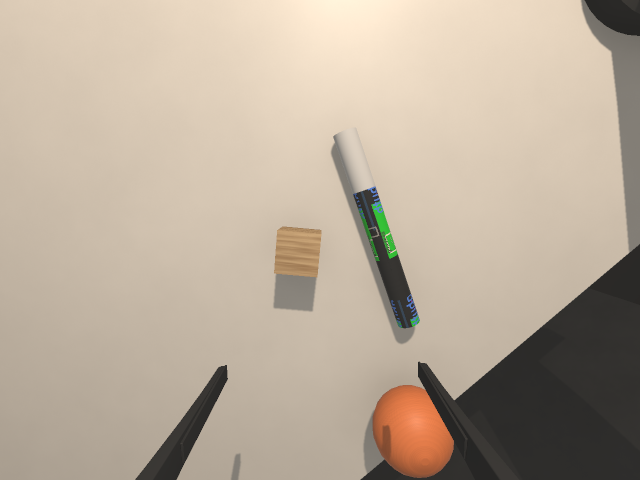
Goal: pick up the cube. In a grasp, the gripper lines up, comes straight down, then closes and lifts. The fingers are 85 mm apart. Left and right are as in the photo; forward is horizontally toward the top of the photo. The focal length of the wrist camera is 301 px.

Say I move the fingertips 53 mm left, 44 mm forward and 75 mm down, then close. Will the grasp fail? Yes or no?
Yes

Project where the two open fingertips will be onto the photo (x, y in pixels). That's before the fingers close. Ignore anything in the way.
(179, 248) and (306, 246)

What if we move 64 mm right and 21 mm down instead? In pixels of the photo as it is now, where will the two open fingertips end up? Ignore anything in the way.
(364, 348) and (529, 345)

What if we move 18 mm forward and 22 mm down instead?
(238, 314) and (405, 311)

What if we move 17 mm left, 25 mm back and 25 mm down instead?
(213, 389) and (370, 386)

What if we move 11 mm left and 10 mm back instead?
(203, 393) and (391, 390)
